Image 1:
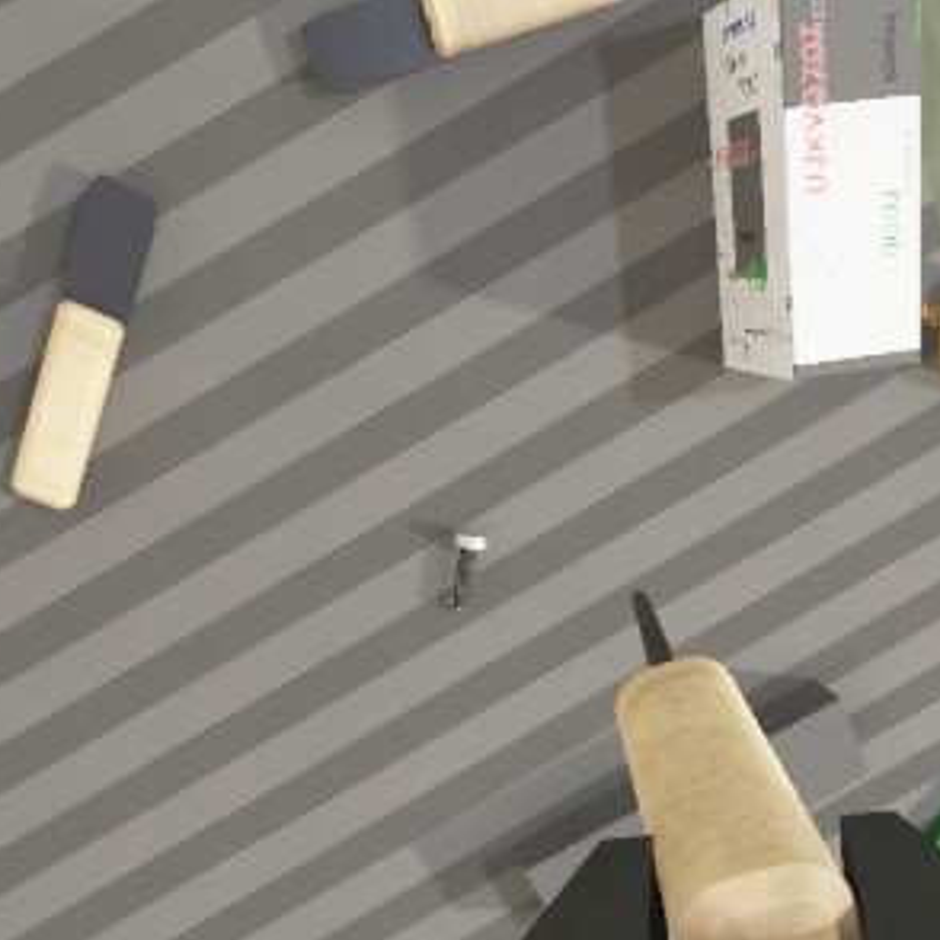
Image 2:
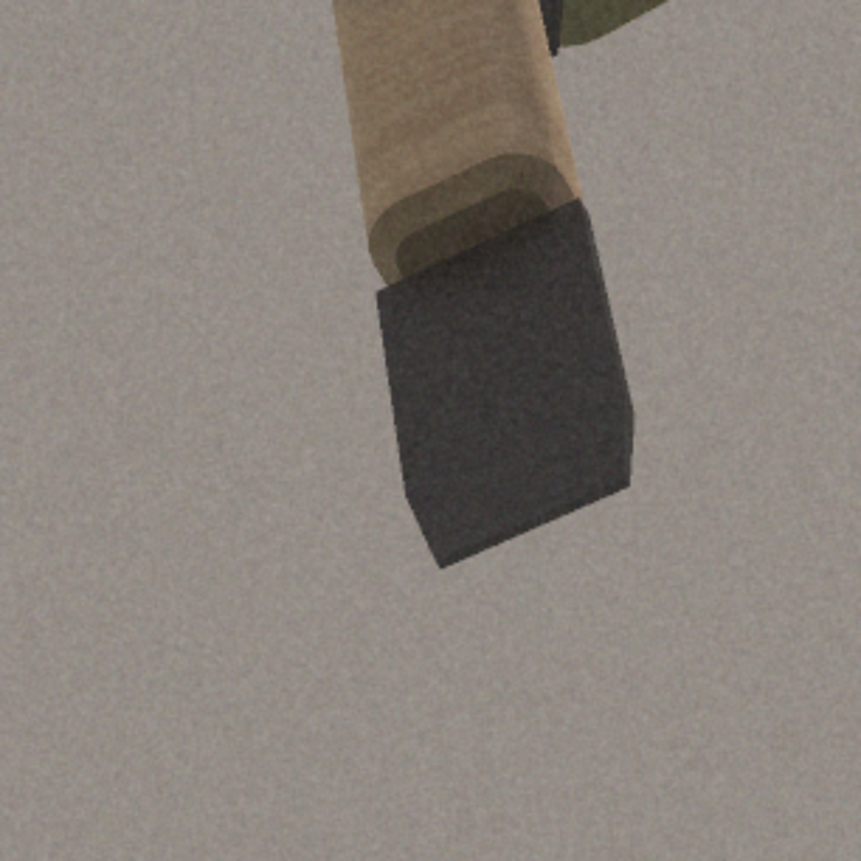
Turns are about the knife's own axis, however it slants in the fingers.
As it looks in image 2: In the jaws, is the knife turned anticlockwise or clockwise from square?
Clockwise
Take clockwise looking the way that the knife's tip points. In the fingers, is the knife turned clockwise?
No
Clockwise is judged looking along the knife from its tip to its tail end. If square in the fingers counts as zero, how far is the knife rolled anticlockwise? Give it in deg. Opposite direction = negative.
-6
